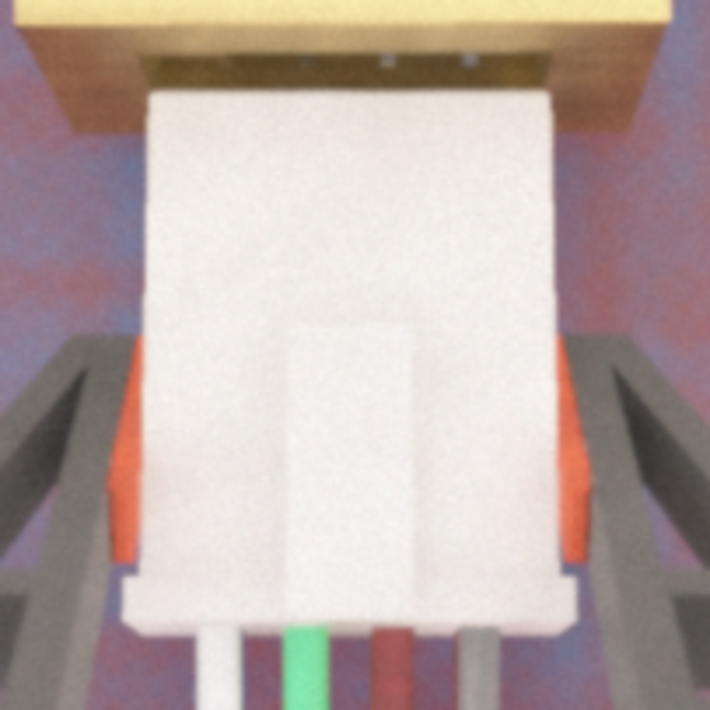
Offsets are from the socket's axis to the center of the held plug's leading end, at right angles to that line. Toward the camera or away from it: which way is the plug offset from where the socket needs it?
Away
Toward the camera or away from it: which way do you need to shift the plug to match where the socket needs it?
Toward
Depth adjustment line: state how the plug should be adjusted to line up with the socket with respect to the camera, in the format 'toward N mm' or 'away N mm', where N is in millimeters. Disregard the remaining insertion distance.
toward 3.3 mm
